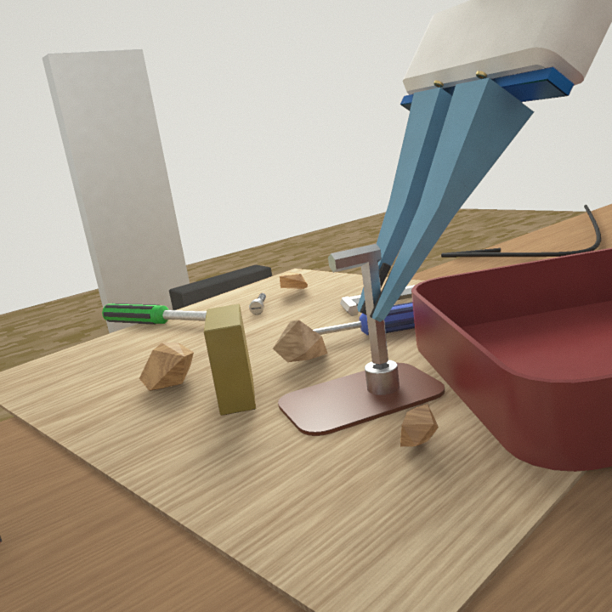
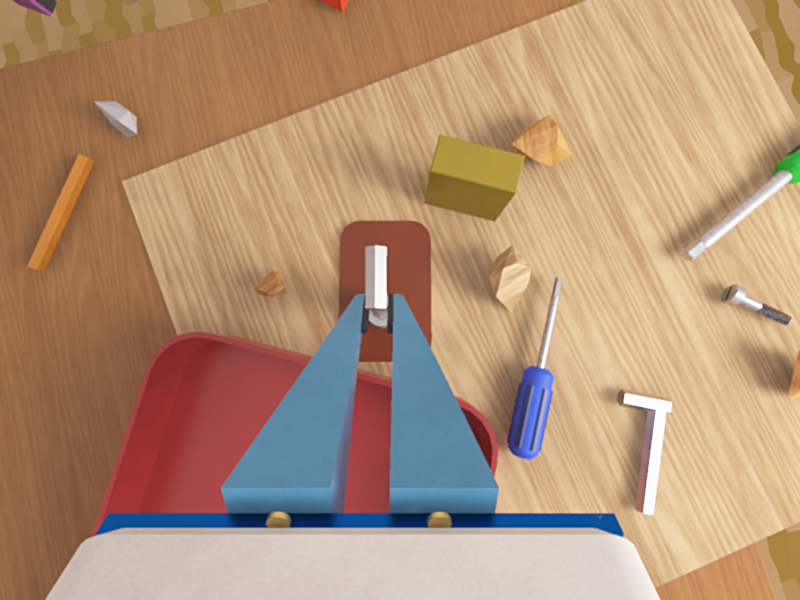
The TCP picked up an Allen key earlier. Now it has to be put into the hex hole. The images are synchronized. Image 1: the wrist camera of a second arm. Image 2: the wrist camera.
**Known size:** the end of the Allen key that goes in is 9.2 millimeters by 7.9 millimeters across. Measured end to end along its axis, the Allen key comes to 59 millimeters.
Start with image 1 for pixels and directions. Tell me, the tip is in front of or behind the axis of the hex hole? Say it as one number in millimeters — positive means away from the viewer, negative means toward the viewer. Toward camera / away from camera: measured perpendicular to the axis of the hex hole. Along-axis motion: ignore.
0.2
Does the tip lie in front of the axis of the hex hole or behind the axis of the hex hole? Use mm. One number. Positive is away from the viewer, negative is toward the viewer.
0.2
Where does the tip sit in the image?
(380, 361)
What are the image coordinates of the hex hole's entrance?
(380, 365)
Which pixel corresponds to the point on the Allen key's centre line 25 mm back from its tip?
(375, 314)
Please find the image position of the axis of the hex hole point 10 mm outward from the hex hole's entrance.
(378, 347)
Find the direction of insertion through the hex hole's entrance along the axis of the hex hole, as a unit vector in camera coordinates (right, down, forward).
[0.14, 0.95, 0.28]
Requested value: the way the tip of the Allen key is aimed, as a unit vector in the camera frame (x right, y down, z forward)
[0.13, 0.95, 0.28]
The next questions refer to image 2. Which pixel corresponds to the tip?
(381, 310)
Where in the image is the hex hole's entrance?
(381, 310)
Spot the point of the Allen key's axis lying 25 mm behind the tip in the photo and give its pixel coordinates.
(379, 305)
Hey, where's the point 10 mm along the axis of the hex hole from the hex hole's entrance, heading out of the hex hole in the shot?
(380, 308)
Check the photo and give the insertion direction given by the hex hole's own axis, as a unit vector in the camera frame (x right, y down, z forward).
[0.00, 0.11, 0.99]
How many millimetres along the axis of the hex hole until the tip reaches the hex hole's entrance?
2.3 mm
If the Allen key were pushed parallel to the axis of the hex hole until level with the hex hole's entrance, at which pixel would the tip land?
(381, 310)
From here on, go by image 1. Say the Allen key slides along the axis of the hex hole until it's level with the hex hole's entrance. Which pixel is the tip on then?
(380, 365)
